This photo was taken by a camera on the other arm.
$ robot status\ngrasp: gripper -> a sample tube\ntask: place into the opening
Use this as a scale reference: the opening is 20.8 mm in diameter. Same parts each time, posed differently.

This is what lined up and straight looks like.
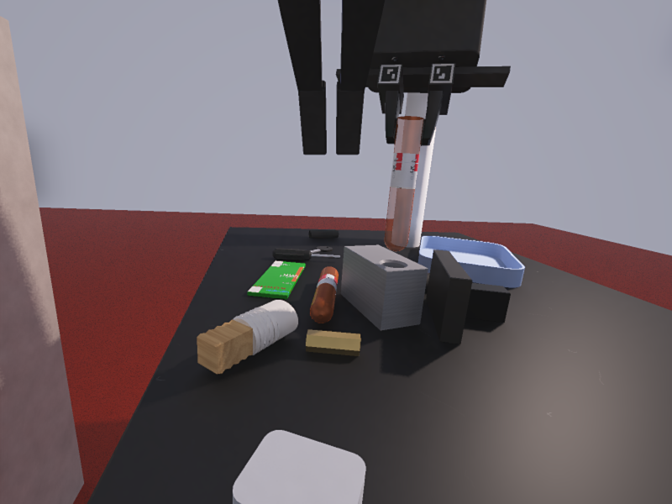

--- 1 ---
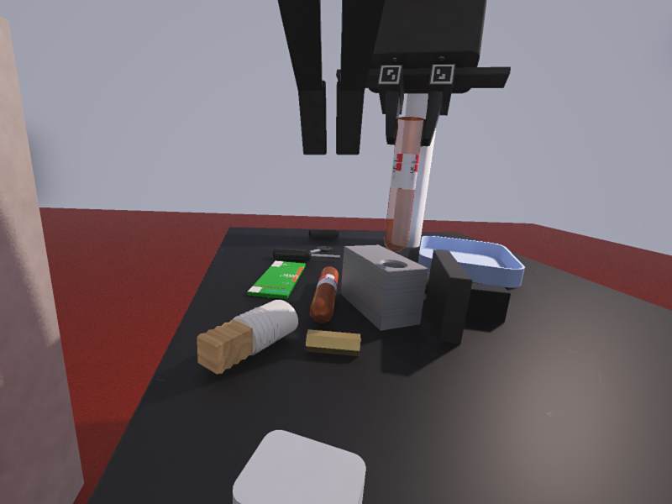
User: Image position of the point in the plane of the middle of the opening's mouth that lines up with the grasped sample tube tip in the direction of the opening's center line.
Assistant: [393, 263]
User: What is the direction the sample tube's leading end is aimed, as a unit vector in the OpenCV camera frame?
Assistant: [-0.07, 0.97, 0.25]
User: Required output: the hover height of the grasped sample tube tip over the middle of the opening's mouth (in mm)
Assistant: 11.2

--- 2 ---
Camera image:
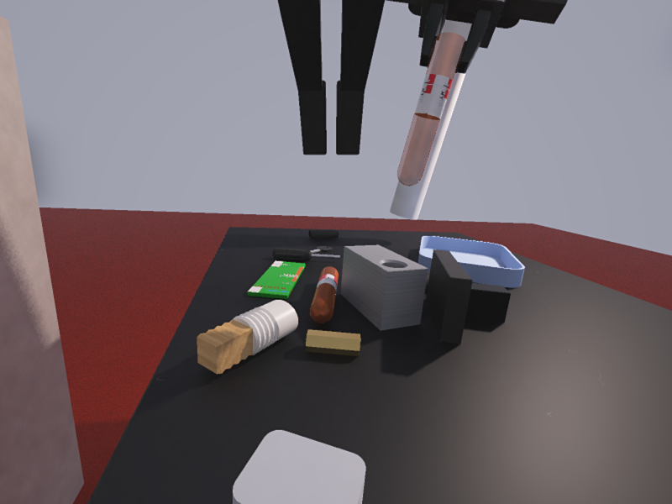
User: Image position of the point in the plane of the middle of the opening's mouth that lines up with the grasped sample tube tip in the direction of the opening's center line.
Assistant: [396, 264]
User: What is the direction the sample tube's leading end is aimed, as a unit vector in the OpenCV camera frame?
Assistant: [-0.23, 0.93, 0.29]
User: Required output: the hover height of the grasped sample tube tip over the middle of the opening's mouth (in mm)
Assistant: 67.7

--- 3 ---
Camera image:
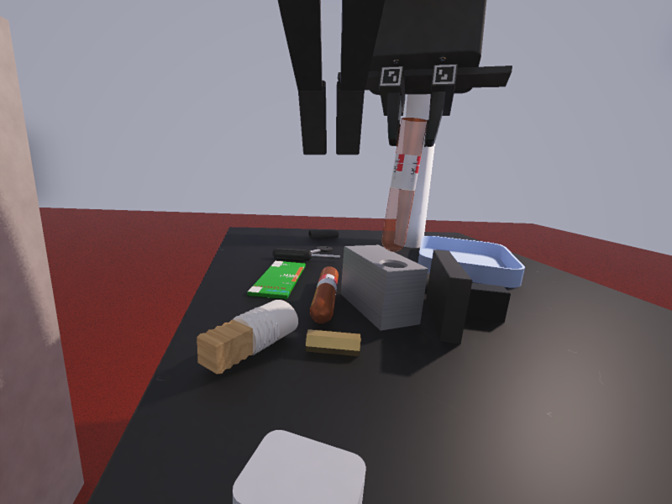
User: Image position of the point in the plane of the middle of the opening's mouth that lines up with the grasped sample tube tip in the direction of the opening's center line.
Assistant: [390, 263]
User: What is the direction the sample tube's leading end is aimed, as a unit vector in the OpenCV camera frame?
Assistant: [-0.11, 0.96, 0.27]
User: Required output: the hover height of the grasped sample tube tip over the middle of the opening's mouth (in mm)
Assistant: 10.8
